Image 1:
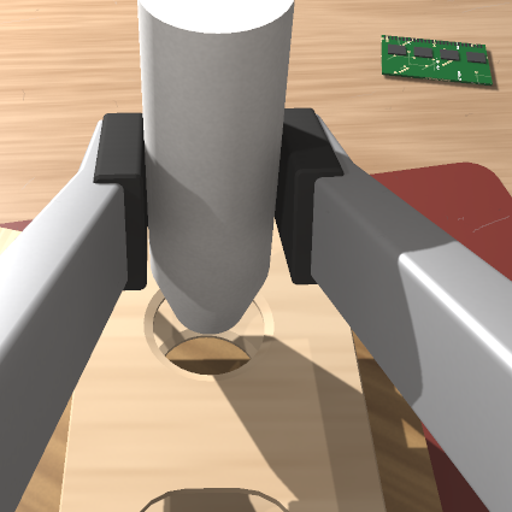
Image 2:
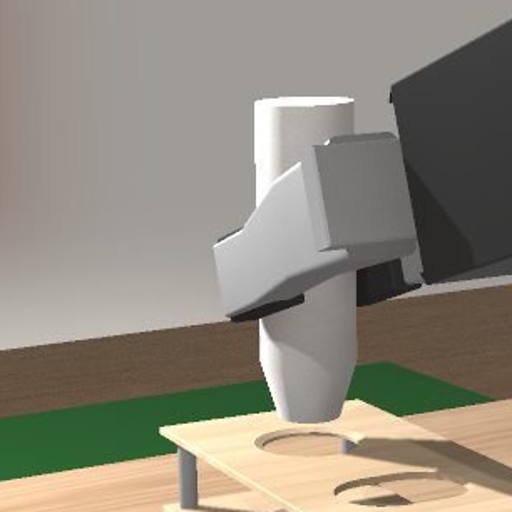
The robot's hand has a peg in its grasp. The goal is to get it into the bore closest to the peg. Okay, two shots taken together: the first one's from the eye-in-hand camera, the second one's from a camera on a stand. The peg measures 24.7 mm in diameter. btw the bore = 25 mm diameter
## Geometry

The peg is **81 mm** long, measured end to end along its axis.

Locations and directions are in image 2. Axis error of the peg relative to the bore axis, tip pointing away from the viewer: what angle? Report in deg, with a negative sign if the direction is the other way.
0.6
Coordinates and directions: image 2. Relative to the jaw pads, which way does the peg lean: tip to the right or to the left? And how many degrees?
0.0°
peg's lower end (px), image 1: (208, 303)
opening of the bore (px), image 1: (208, 322)
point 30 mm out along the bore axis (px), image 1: (210, 231)
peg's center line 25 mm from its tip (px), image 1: (210, 226)
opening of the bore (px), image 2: (310, 441)
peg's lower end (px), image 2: (309, 415)
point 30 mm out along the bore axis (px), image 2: (307, 327)
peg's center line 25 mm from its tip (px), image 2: (307, 320)
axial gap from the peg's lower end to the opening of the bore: 6.9 mm
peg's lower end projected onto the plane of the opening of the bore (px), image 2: (310, 441)
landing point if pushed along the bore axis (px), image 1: (208, 322)
